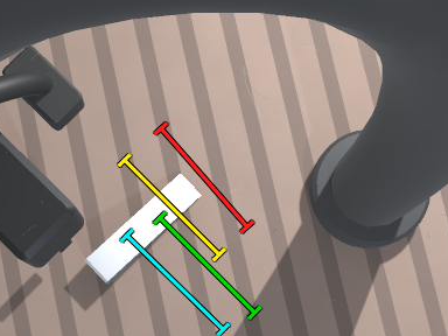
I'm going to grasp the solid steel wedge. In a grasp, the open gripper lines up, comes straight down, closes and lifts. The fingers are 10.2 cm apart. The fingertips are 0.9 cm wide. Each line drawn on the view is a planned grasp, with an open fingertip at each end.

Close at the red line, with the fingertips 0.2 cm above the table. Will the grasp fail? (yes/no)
yes
